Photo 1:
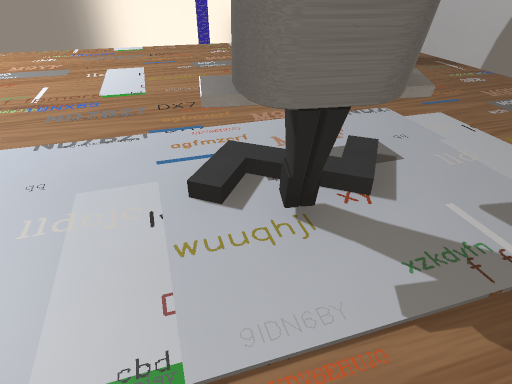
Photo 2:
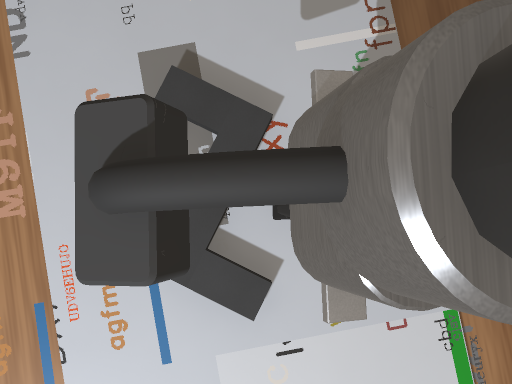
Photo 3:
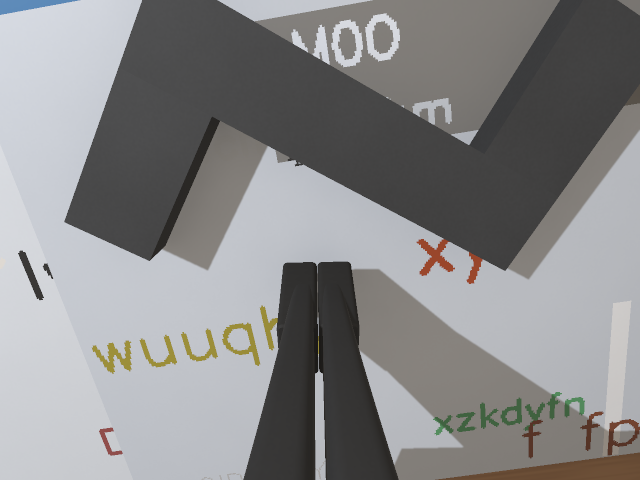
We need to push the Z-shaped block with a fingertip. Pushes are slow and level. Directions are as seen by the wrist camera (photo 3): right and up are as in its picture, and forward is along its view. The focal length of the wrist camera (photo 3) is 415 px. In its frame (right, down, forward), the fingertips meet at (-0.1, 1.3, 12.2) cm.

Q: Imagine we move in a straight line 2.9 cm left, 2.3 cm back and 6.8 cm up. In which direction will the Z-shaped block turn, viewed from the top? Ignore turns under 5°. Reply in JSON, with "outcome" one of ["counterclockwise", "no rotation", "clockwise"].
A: {"outcome": "clockwise"}

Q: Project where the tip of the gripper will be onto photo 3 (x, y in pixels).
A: (196, 10)

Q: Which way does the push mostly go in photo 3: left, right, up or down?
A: up

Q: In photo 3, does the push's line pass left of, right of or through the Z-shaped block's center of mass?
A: Left of it
